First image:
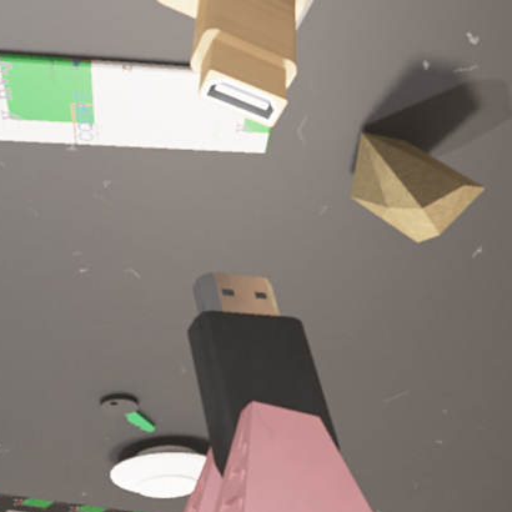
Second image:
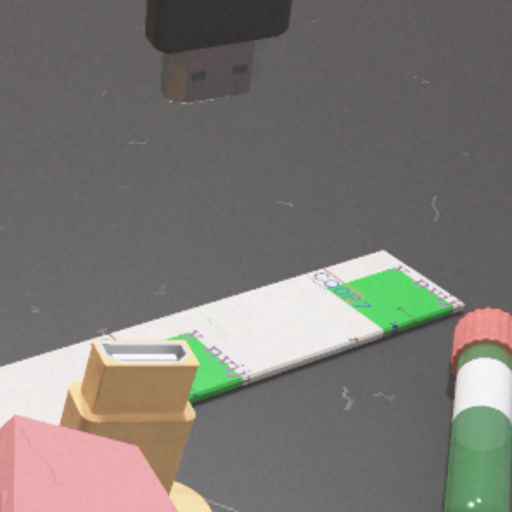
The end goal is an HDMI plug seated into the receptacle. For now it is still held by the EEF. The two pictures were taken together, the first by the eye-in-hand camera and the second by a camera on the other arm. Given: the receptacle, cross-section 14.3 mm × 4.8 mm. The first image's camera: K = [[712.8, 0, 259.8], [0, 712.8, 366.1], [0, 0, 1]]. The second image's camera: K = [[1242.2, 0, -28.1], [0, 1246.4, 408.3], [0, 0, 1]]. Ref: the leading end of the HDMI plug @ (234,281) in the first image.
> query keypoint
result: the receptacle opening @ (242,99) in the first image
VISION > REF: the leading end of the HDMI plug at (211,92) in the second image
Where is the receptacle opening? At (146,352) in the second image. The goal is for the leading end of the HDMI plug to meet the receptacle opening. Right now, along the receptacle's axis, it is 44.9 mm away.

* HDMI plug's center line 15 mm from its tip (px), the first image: (253,355)
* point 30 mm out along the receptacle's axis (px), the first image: (236,210)
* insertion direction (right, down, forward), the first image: [0.02, -0.86, 0.51]
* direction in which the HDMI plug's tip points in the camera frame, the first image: [-0.22, -0.85, 0.47]
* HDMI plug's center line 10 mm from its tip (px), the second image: (216,27)
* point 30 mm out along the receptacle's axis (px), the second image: (193,189)
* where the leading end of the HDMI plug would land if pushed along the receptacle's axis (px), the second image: (138,347)
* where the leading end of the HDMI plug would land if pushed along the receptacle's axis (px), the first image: (242,106)

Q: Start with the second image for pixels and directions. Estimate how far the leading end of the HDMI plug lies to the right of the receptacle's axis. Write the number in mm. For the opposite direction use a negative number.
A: -1

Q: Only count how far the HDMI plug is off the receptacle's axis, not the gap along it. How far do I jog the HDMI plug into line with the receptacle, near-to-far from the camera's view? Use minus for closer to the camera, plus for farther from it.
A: -1 mm

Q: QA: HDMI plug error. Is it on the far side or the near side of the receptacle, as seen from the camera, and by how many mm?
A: Far side, 1 mm

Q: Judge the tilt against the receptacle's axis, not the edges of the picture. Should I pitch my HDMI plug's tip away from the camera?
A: No.

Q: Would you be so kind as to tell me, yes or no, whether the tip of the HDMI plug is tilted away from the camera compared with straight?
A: Yes

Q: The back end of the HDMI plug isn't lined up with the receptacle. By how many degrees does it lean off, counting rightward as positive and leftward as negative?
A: -10°

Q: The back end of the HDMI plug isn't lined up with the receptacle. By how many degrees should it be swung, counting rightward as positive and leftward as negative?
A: +10°

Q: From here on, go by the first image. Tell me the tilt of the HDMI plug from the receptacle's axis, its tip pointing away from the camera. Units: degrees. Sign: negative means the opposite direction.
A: -1
